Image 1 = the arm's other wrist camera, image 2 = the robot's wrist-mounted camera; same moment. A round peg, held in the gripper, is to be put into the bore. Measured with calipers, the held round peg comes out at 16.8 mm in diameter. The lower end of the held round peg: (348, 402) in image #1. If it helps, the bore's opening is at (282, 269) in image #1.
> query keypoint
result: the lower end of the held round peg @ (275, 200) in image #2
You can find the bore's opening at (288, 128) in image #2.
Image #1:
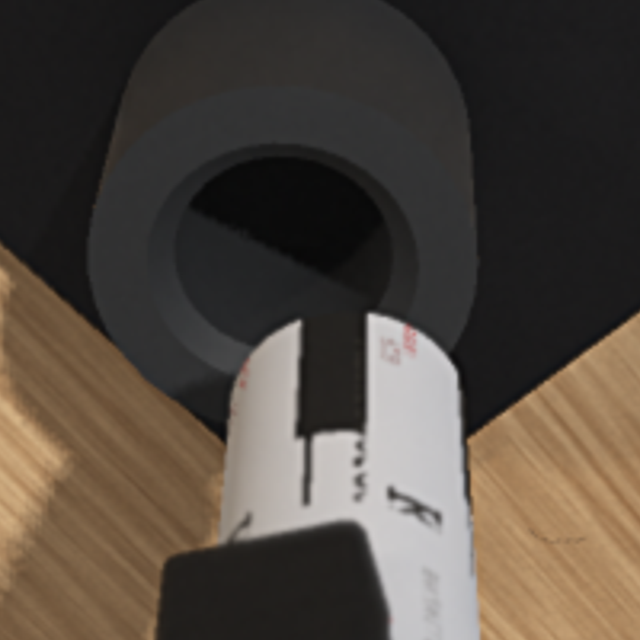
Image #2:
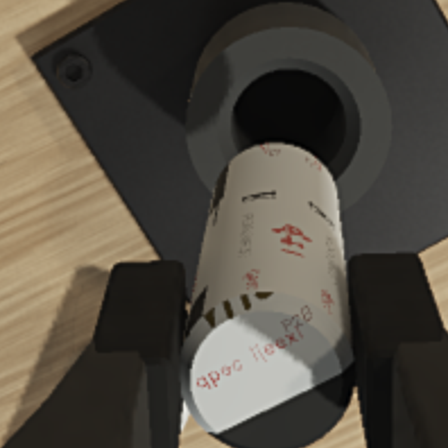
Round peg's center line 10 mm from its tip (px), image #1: (347, 484)
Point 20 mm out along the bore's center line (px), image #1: (269, 405)
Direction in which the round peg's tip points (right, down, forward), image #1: [0.01, -0.62, 0.78]
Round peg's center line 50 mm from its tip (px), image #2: (266, 375)
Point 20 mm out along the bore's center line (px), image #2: (293, 169)
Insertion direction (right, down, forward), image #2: [-0.01, -0.23, 0.97]
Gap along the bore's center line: 18 mm
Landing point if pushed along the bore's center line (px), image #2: (273, 162)
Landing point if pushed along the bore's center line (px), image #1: (353, 283)
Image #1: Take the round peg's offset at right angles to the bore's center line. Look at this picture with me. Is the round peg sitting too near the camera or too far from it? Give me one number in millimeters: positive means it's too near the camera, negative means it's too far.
-1 mm
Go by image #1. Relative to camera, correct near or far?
Near
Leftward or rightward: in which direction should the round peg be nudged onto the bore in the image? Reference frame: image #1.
Leftward
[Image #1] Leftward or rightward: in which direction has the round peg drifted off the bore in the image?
Rightward
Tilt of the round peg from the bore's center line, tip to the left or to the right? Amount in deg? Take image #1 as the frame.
Left, 1°
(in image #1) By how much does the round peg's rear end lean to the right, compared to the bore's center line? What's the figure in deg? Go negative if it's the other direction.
1
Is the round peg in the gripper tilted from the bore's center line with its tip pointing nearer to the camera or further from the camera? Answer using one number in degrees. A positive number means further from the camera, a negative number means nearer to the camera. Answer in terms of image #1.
-2
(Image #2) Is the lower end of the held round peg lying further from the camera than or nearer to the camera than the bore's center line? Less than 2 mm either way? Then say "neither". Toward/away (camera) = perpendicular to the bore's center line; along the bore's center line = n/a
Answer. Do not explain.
Further
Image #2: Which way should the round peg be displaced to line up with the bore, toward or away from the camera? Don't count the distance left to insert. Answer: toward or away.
toward
